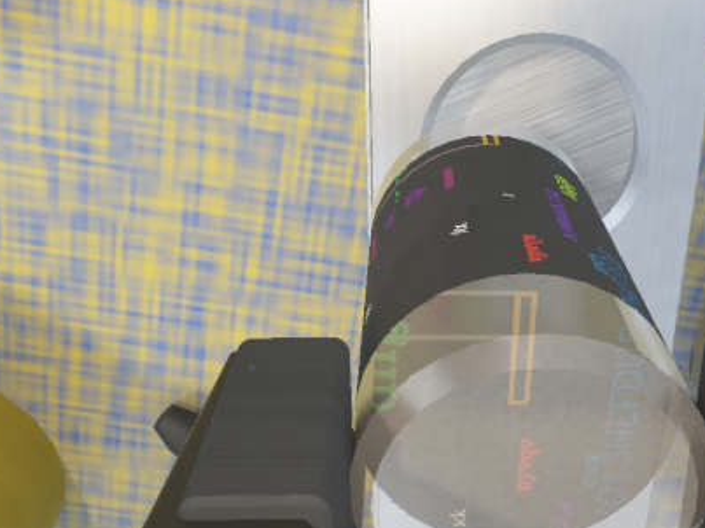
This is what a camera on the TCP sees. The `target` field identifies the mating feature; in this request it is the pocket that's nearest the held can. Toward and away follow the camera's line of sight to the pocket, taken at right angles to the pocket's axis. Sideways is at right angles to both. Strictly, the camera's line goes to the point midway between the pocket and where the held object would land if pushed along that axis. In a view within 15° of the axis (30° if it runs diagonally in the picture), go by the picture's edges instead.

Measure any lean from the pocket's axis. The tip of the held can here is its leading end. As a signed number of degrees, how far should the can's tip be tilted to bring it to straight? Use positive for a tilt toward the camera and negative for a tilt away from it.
-2°

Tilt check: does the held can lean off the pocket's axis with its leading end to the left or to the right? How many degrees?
Right, 1°

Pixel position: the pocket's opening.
(534, 154)

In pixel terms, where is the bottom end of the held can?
(478, 220)

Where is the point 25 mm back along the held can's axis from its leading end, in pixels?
(492, 294)

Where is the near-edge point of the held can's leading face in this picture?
(445, 136)

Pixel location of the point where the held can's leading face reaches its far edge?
(509, 297)

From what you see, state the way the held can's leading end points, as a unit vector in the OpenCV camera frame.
[0.01, -0.49, 0.87]

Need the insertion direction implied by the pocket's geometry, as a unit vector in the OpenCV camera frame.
[0.01, -0.45, 0.89]

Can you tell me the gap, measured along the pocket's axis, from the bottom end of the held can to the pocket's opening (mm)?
35.5 mm

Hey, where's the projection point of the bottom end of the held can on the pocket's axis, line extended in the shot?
(566, 216)

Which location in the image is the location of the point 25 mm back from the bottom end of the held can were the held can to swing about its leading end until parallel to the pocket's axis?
(494, 286)

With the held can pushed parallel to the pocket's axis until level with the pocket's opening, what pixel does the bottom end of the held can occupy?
(463, 157)
